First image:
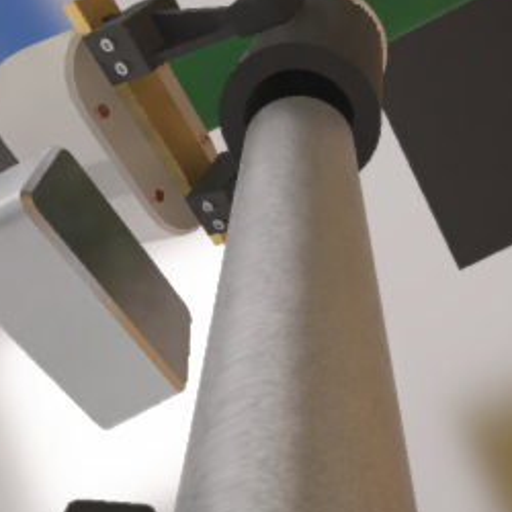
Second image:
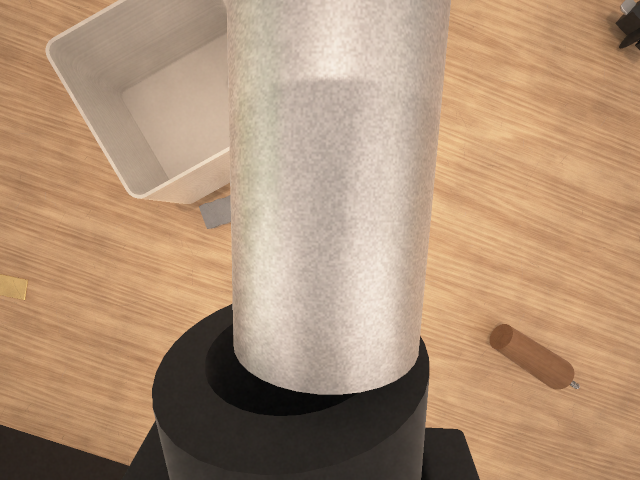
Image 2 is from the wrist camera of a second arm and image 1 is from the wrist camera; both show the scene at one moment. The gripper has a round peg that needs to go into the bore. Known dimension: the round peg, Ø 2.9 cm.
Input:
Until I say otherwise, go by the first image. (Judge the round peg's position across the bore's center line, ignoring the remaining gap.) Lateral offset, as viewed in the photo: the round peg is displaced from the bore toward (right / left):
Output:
Right
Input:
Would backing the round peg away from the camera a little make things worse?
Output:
Yes
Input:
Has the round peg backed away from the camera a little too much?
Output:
Yes
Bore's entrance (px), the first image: (299, 122)
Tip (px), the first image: (299, 147)
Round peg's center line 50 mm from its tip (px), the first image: (298, 264)
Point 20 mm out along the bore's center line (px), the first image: (288, 156)
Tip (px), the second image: (326, 333)
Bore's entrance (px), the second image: (297, 342)
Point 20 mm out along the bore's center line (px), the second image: (289, 231)
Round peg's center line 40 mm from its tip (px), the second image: (336, 69)
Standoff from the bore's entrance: 3.2 mm
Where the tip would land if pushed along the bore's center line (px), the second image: (327, 350)
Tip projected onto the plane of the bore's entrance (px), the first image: (300, 141)
